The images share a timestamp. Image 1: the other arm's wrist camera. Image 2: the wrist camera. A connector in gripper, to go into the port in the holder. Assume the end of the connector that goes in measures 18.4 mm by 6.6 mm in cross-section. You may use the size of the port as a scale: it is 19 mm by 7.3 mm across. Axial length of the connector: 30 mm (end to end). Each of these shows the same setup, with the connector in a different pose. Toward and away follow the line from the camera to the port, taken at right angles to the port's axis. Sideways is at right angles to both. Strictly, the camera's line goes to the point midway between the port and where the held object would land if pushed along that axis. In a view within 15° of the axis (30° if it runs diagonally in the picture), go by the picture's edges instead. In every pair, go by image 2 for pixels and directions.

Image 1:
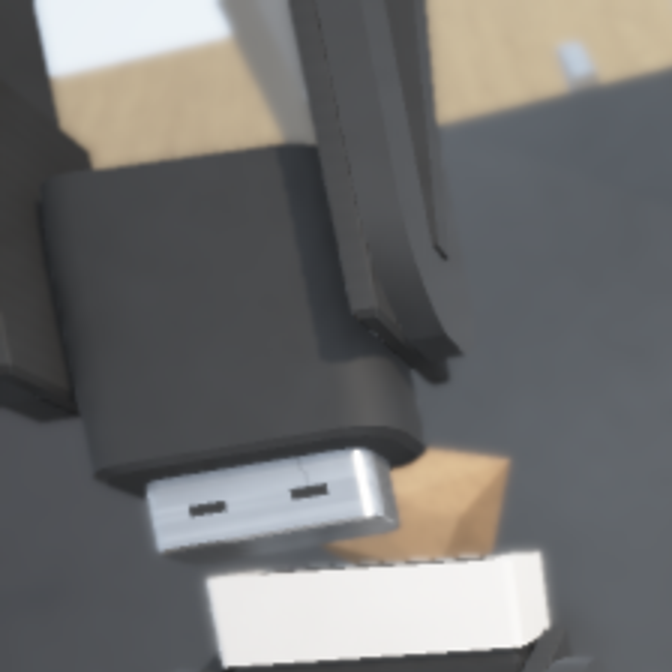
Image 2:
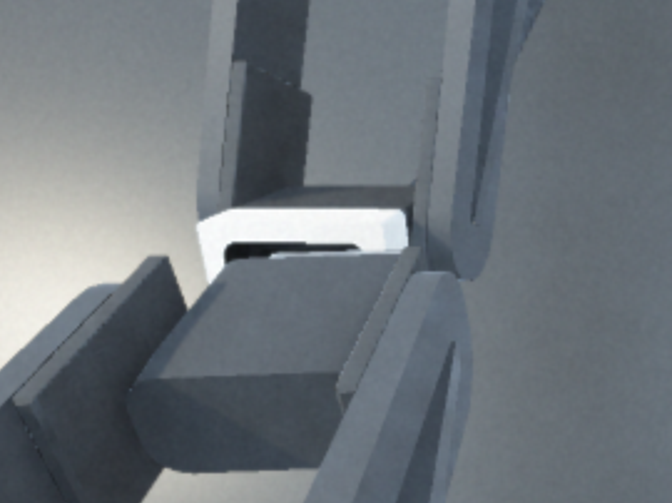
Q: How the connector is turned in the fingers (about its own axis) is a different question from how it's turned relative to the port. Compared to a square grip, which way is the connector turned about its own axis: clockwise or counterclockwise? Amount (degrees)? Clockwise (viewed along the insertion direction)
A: 0°
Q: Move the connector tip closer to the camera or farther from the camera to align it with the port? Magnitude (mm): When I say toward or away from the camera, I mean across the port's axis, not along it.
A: 6.8 mm farther
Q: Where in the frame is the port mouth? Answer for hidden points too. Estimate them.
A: (296,269)
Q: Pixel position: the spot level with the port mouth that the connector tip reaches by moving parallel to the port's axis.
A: (354,268)
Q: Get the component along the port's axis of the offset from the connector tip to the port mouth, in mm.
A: 2.4

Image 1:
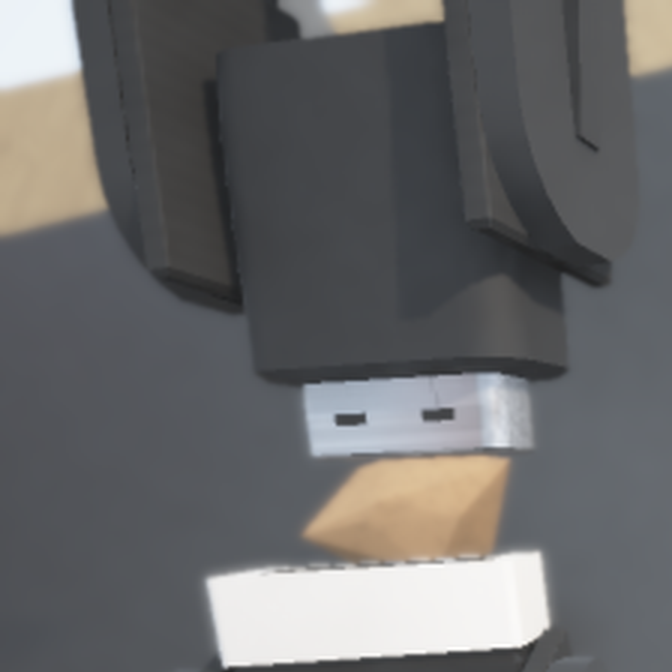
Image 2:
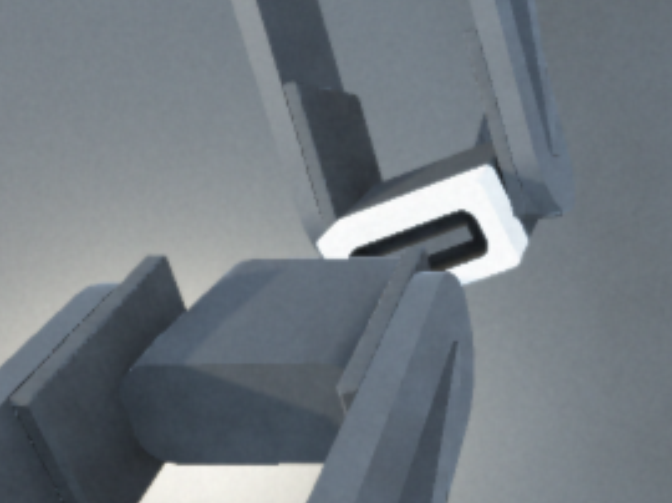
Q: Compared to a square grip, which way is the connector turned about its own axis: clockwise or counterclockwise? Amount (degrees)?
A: 0°
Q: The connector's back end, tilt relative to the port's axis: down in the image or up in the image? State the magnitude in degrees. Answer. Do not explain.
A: 2° down
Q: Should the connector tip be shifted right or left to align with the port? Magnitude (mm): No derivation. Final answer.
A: 5.5 mm right
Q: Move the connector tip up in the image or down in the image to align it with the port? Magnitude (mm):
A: 0.1 mm up
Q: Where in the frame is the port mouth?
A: (418,252)
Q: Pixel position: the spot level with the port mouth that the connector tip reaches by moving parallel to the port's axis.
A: (377,253)
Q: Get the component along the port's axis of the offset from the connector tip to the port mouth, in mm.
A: 8.9

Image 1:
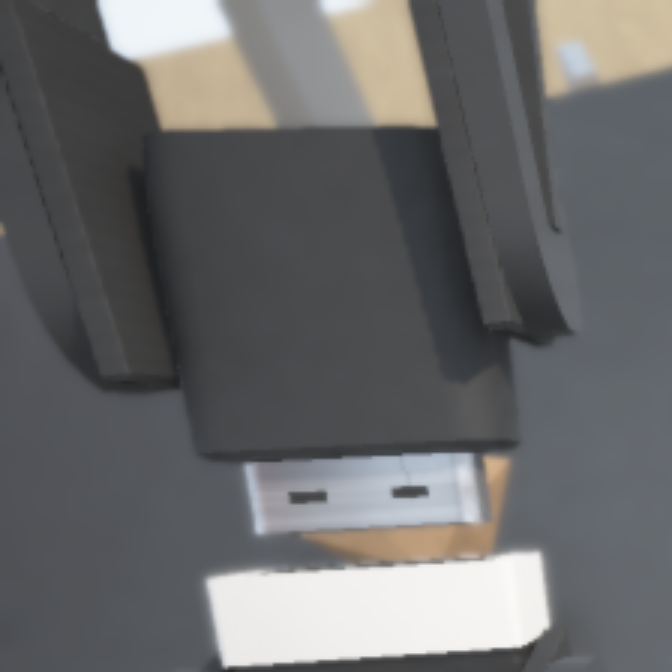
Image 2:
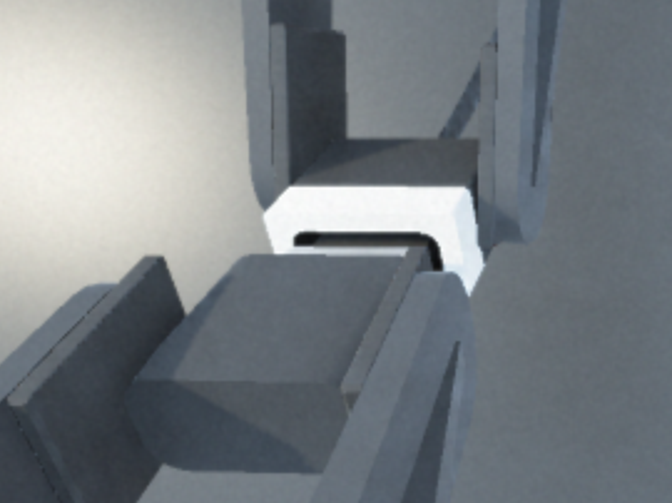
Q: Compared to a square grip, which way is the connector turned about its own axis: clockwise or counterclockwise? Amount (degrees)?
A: 0°
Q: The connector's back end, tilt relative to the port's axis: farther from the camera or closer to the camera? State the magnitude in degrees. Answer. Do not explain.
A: 0°
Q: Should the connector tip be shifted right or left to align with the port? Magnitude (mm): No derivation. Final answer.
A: 0.1 mm left
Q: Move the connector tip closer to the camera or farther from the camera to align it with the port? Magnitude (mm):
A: 0.1 mm closer
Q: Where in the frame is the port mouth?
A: (368,256)
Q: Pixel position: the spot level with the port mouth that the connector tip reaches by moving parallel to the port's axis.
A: (369,257)
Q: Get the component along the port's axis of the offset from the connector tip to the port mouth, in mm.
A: 3.1
